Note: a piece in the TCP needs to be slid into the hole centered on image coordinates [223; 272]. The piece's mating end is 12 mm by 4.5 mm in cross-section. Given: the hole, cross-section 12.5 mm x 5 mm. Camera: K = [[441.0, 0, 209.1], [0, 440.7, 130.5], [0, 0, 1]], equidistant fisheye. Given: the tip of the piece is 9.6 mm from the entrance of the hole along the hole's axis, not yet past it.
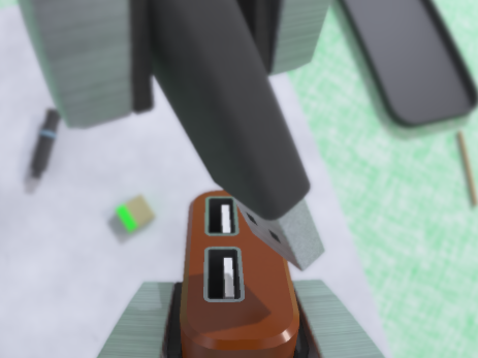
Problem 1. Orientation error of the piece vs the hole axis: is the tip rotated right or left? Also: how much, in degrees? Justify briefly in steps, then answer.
Tip at (287, 242)
30 mm back along its center line: (200, 63)
If it were straight, that would be at (304, 28)
The difference has a component of 102.5 px left
At about 9.14 px/mm, that's 102.5 / 9.14 = 11.2 mm
Its back end leans asin(11.2 / 30) = 22° that way, so its tip points right
=> right, 22 degrees

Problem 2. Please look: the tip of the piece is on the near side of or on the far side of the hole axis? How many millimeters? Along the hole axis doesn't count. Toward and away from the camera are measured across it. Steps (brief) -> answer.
Tip at (287, 242), hole at (223, 272)
Gap along the axis ≈ 9.6 mm
Pushed straight in, it lands at (281, 290)
Its miss has a component of 14.4 px to the near side
Scale that way ≈ 4.18 px/mm
Offset = 14.4 / 4.18 = 3.4 mm
=> near side, 3.4 mm

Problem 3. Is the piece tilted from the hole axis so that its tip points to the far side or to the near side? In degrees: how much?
far side, 14 degrees

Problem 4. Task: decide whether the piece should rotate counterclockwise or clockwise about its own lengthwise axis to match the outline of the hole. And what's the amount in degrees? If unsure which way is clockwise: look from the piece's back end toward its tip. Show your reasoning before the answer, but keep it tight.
Across its tip, its midline runs from (275, 252) to (298, 231)
Matched to the hole, that would run from (272, 247) to (302, 236)
So it's rolled about 31° counterclockwise
=> clockwise, 31 degrees

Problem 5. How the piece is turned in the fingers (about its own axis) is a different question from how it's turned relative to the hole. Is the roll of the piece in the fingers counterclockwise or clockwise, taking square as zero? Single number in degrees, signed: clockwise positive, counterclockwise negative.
1

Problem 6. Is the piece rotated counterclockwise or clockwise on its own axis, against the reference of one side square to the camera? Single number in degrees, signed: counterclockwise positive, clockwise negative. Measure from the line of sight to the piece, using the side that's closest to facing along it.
21

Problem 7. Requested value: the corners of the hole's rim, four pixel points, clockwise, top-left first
(208, 249), (237, 249), (240, 299), (207, 299)

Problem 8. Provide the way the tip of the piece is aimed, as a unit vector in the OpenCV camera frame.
[0.40, 0.76, 0.51]

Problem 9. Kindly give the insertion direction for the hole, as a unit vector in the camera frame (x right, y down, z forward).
[0.00, 0.92, 0.39]

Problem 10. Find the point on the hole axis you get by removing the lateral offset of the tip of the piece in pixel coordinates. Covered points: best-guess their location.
(224, 224)
